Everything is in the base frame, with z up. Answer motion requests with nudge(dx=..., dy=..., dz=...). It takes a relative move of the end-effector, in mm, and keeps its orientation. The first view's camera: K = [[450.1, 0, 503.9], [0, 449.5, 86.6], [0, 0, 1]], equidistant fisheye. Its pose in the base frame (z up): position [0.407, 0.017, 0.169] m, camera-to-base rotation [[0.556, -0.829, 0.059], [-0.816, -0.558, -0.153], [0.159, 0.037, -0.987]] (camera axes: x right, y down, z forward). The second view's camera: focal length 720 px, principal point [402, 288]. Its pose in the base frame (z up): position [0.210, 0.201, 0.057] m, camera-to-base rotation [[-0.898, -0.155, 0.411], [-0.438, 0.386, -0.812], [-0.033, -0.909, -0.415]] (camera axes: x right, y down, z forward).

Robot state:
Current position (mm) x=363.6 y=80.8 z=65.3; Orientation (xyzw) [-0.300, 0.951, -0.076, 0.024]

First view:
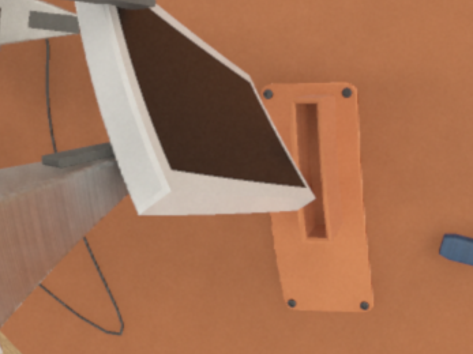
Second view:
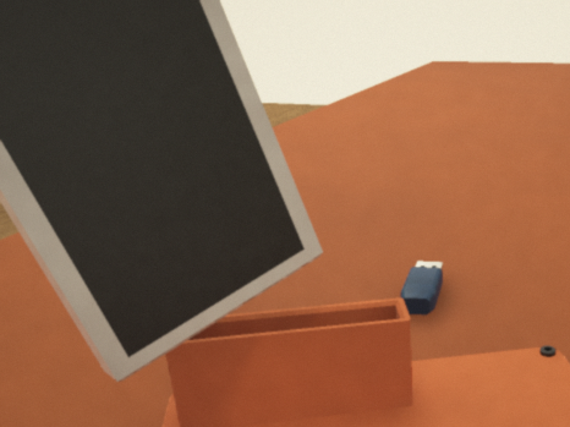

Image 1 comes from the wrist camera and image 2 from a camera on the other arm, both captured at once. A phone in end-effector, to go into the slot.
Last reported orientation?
[-0.300, 0.951, -0.076, 0.024]

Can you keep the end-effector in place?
nudge(dx=0.0, dy=0.0, dz=0.0)

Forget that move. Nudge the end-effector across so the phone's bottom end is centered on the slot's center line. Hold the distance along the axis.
nudge(dx=-6.3, dy=-22.0, dz=0.0)
